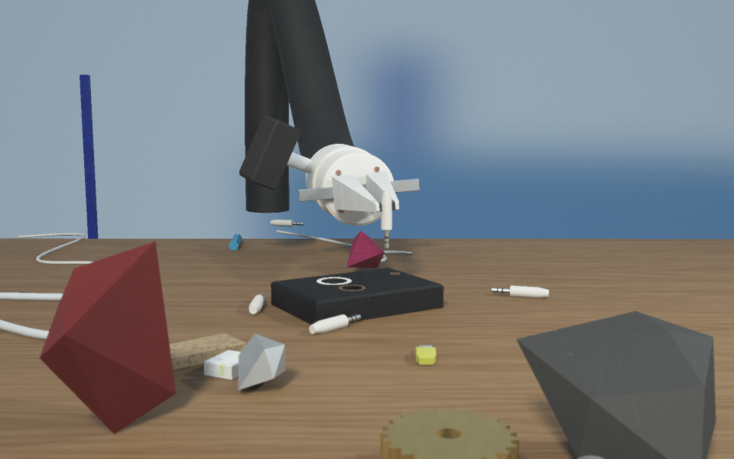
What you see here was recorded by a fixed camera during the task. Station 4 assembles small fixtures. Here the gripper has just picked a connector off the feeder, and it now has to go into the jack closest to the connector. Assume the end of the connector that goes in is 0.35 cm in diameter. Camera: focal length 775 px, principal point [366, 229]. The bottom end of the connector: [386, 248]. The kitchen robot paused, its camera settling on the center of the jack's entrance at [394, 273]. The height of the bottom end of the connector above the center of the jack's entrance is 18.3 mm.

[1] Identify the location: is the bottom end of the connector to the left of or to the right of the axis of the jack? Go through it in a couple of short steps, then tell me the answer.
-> Bottom at [386, 248], jack at [394, 273]
Gap along the axis ≈ 18.3 mm
Pushed straight in, it lands at [386, 273]
Its miss has a component of 8.4 px to the left
Scale that way ≈ 1.38 px/mm
Offset = 8.4 / 1.38 = 6.1 mm
Answer: Left
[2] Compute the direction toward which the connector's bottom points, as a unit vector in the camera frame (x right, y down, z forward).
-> [0.00, 0.99, 0.11]
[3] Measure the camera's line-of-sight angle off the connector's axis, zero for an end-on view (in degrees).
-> 82 degrees
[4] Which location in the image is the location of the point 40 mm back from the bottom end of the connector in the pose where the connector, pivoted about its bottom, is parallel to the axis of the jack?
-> [386, 193]
